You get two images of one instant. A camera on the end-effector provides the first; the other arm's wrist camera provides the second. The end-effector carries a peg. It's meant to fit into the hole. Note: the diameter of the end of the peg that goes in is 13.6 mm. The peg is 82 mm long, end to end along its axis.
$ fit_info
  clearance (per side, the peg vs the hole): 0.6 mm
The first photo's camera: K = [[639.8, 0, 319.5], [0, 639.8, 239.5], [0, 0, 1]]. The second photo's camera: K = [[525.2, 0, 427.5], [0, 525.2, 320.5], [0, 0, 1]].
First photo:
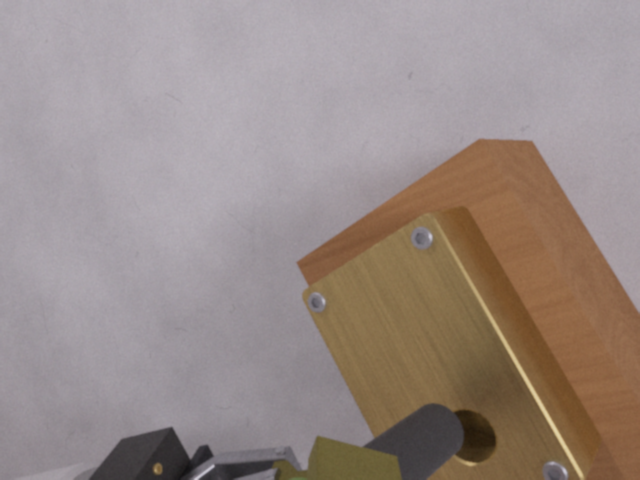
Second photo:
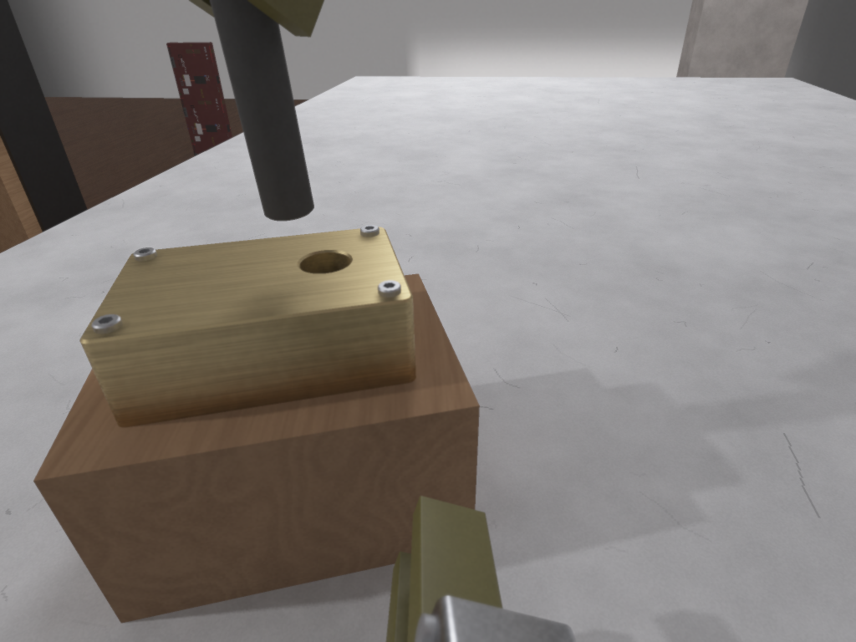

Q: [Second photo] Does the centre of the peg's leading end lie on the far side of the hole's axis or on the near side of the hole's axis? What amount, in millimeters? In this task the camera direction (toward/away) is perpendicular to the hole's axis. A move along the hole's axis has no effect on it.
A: 2.1 mm to the far side
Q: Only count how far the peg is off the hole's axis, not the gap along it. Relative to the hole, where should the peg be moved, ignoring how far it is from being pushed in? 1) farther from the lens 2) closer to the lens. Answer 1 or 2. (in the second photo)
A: 2
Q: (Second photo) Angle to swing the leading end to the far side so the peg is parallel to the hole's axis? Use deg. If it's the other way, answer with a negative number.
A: -1
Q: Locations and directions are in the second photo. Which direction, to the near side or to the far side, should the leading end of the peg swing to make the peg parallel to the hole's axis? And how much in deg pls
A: 1° to the near side
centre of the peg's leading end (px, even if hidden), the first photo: (438, 429)
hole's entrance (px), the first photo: (468, 437)
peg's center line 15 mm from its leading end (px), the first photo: (411, 450)
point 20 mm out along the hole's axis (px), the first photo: (439, 468)
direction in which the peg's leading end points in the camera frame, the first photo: [0.57, -0.09, 0.81]
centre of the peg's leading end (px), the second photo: (289, 212)
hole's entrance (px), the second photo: (325, 261)
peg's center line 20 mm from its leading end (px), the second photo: (273, 137)
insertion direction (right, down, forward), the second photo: [0.02, 0.85, 0.53]
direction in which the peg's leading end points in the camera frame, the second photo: [0.06, 0.83, 0.56]
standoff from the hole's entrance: 14.9 mm
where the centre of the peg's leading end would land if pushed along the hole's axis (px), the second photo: (298, 261)
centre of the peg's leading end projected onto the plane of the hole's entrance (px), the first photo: (460, 408)
